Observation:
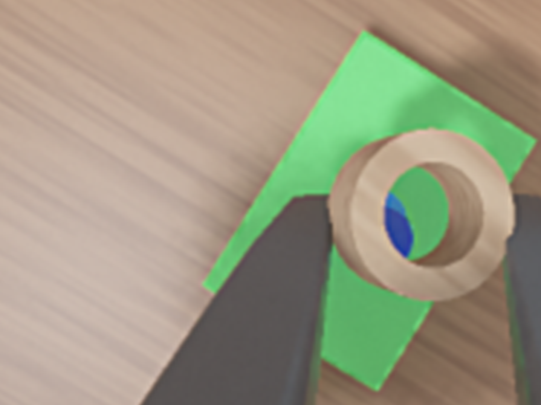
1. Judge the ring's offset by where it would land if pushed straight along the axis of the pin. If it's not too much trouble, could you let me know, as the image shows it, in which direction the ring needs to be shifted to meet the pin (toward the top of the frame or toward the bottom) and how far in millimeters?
Toward the bottom of the frame, 5.8 mm

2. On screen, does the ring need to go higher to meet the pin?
No

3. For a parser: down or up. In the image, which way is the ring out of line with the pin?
up

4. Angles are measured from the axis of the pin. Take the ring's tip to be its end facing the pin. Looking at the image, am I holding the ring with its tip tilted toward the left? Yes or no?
Yes

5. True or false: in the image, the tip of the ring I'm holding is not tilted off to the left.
False

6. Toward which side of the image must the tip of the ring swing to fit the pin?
Right

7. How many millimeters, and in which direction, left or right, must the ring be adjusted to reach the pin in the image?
3.7 mm, left

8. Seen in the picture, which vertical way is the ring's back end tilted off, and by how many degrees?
Up, 7°

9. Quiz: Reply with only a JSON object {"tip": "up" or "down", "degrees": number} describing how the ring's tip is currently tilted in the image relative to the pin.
{"tip": "down", "degrees": 7}
